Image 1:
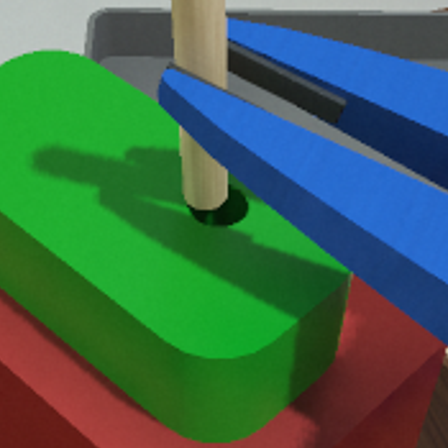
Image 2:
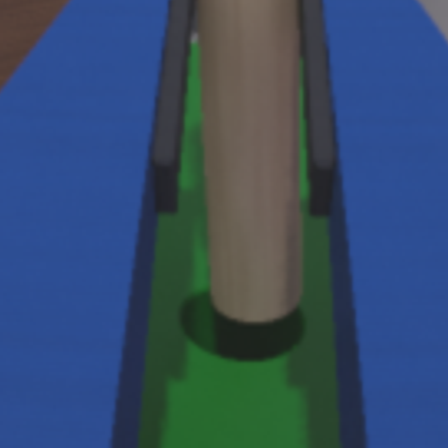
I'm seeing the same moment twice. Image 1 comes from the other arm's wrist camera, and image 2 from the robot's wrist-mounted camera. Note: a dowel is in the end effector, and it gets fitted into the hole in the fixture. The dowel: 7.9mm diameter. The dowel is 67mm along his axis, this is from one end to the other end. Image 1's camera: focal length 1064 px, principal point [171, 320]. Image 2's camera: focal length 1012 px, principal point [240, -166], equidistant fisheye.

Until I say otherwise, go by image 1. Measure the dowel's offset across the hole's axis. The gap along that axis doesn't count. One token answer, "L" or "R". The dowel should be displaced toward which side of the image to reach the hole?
R
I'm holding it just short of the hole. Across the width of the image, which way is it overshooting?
To the left.
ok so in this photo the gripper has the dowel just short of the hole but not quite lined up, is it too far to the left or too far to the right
too far to the left
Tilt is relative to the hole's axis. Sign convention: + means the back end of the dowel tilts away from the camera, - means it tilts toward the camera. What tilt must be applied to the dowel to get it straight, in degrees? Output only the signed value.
+7
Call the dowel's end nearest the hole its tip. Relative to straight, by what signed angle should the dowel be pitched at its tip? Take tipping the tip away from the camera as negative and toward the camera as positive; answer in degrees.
+7°
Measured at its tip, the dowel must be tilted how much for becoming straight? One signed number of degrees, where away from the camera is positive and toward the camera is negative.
-7°
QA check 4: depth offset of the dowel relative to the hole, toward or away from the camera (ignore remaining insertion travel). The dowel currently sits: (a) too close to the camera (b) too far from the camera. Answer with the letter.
b
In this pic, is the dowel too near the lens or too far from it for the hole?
Too far
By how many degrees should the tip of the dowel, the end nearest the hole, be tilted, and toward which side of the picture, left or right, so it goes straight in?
2° to the left
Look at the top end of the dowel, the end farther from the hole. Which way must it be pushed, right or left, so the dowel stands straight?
Right
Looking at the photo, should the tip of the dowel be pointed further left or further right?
It should be pointed further left.
